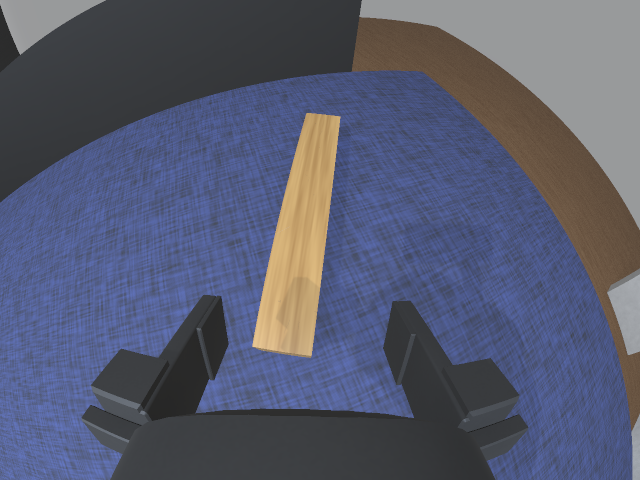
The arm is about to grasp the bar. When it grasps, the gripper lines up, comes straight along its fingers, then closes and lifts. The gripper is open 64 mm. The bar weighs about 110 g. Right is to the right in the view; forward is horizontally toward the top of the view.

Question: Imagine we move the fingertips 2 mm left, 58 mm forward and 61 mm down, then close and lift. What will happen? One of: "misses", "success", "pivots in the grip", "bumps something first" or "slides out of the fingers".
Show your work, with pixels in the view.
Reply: Open fingertips: (258, 254) and (351, 257)
Their height above the table: 13 mm
Way in: clear.
The fingers overlap it by 30 mm from their tips.
Width at the pads: 35 mm
Once gripped, the pads press on it head-on.
Weight: about 110 g
Center of mass: (307, 207)
The pads can hold that.
Answer: success

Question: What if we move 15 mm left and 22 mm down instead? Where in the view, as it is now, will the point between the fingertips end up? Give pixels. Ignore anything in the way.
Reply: (273, 332)

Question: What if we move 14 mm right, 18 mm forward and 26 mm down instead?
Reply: (335, 299)

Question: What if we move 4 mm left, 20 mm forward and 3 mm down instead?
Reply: (297, 279)
